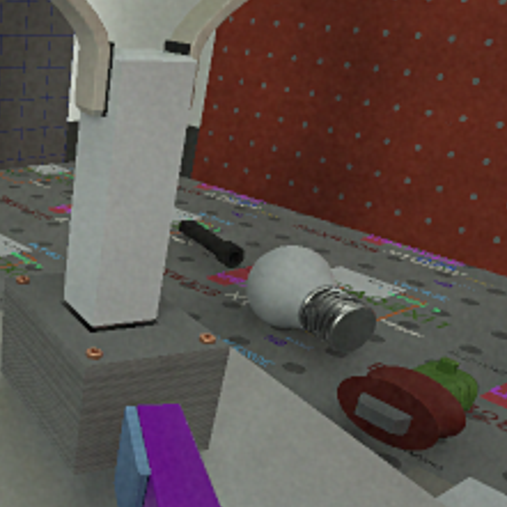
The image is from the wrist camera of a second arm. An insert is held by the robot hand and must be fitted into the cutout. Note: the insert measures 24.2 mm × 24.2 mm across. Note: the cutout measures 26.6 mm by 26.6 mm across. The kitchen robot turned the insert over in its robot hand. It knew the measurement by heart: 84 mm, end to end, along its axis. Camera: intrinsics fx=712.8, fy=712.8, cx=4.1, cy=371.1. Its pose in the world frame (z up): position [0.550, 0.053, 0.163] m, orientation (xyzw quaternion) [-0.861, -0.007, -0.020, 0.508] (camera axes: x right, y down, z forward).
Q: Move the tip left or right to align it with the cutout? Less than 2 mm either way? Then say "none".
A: none
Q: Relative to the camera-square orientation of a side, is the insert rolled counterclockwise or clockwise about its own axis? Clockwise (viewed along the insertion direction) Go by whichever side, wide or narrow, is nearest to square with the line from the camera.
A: Counterclockwise
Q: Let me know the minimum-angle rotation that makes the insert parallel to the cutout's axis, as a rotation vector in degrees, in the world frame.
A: [0, 0, 0]
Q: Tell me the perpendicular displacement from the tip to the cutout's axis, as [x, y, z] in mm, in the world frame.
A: [0.0, 0.0, 0.0]
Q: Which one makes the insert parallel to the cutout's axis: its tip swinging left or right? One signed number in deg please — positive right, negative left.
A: 0
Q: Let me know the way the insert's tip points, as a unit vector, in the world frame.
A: [0.00, 0.00, -1.00]
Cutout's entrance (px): (108, 312)
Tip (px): (108, 311)
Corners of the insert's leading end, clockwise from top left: (67, 302), (121, 296), (150, 321), (93, 327)
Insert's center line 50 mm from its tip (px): (125, 168)
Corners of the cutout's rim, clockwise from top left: (58, 301), (124, 295), (160, 324), (90, 332)
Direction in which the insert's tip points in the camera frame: [-0.04, 0.87, 0.48]
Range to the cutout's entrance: 25.6 cm
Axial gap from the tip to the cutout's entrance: 0 mm
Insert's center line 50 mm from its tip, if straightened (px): (125, 168)
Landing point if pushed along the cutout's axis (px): (108, 312)
